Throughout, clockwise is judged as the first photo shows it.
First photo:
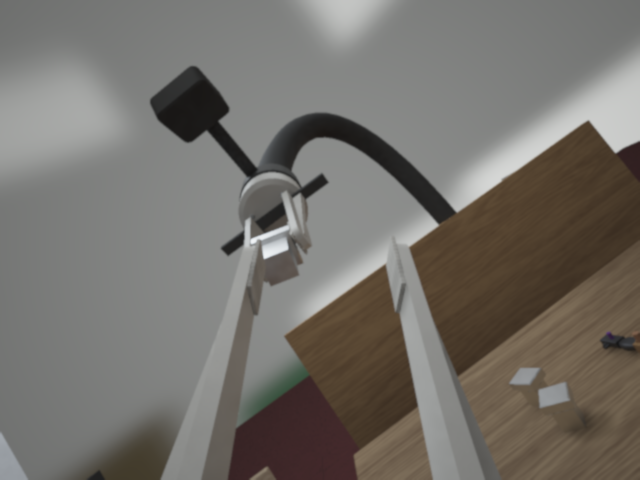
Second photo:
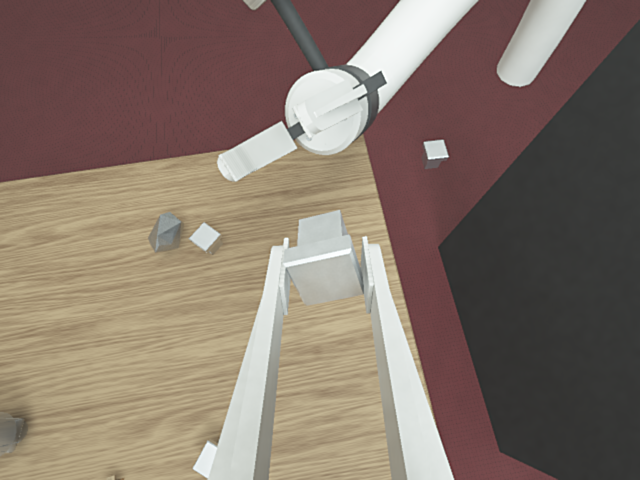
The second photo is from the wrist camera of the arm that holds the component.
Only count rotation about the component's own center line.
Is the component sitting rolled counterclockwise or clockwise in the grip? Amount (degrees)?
15.5° clockwise
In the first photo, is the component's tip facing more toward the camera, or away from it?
Toward
